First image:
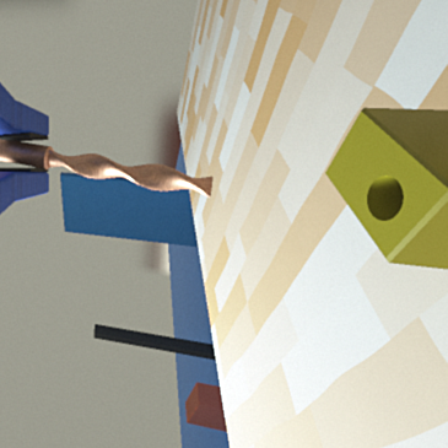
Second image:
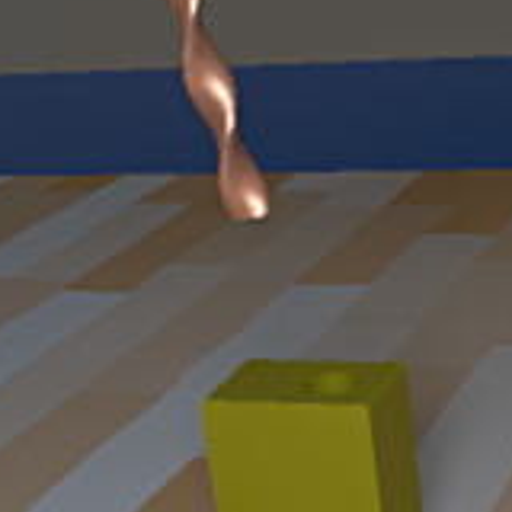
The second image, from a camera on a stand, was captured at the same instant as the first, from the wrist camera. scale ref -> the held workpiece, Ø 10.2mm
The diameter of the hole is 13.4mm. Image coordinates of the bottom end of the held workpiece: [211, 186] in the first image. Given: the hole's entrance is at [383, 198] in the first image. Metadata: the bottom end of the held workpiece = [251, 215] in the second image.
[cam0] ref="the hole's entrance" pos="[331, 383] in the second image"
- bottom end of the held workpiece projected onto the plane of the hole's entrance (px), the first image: [351, 197]
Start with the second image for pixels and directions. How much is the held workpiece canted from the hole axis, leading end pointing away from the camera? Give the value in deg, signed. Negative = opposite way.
-4.2
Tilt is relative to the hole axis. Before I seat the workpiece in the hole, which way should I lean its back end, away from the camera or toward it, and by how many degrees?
Toward the camera, by 4.2 degrees.
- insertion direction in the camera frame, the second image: [0.09, 0.92, 0.38]
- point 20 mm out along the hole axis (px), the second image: [321, 304]
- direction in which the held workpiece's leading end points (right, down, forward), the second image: [0.26, 0.91, 0.32]
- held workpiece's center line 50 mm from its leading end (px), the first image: [81, 163]
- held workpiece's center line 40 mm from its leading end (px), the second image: [195, 38]
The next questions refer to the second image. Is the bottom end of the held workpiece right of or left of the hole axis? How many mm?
left, 13.0 mm
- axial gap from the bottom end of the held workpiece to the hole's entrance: 44.2 mm
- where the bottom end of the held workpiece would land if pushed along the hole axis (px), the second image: [277, 397]
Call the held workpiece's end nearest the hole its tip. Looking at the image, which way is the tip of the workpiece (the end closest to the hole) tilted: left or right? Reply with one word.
right
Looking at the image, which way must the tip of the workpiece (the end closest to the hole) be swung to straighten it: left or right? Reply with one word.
left
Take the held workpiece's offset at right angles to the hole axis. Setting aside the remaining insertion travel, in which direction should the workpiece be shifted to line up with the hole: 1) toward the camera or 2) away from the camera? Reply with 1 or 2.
2
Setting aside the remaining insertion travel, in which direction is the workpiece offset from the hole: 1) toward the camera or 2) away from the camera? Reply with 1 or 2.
1
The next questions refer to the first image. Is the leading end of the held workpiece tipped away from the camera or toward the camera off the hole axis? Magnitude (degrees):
toward, 7.8°
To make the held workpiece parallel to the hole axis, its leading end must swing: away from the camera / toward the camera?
away
